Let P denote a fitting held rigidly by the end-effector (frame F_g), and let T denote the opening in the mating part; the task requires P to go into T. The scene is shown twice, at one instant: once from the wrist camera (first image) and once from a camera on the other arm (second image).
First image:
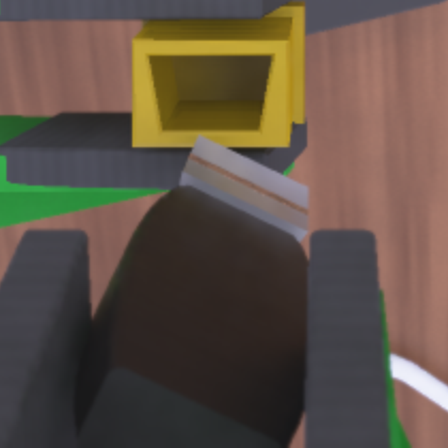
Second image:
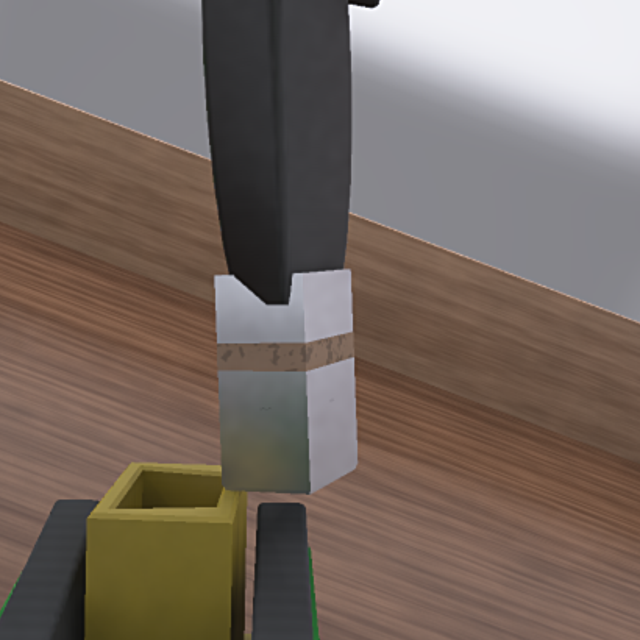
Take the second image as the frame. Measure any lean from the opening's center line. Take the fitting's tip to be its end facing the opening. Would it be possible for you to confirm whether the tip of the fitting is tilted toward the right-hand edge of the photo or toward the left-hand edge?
It is tilted toward the right-hand edge.
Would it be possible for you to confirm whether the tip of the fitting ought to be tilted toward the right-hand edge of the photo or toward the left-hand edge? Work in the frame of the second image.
It ought to be tilted toward the left-hand edge.
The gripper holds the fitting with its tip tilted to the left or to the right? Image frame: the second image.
The tip is tilted to the right.
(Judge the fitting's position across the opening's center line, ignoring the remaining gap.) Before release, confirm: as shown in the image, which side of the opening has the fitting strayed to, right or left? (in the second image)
Right
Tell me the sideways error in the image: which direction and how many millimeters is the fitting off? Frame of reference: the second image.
Right, 12.2 mm
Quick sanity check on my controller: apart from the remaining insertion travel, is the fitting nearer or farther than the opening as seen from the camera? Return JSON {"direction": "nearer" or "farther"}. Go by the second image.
{"direction": "farther"}
